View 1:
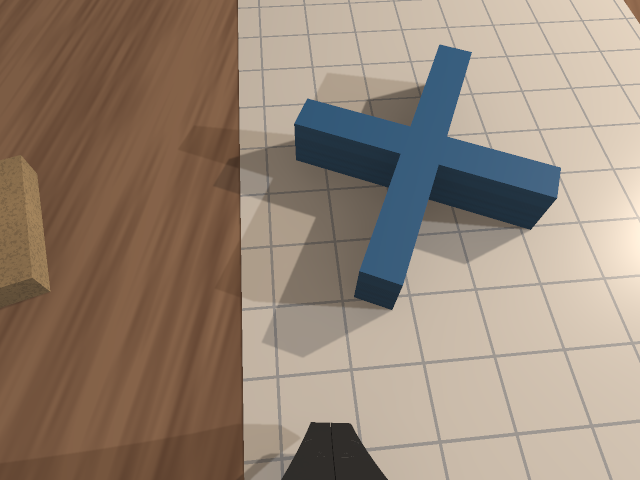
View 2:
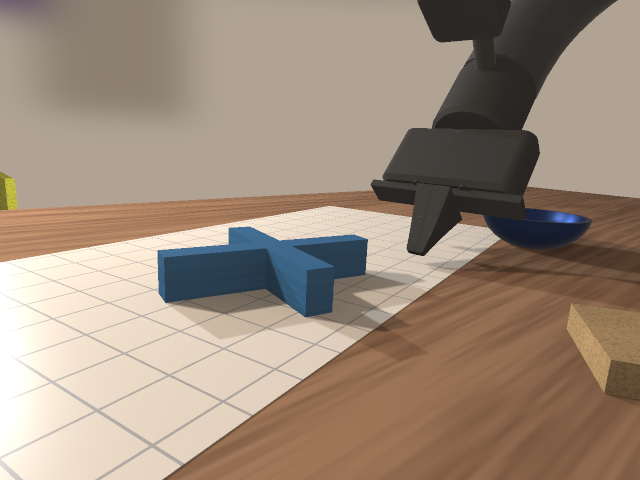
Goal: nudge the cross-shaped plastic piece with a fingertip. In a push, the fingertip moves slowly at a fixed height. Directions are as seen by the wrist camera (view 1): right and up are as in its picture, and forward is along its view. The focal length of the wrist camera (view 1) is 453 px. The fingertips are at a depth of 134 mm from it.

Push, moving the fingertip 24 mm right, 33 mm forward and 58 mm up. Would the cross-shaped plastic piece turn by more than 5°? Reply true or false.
false

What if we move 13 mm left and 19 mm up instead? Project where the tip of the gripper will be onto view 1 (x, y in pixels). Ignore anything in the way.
[285, 363]

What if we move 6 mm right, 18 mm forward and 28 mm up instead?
[346, 321]
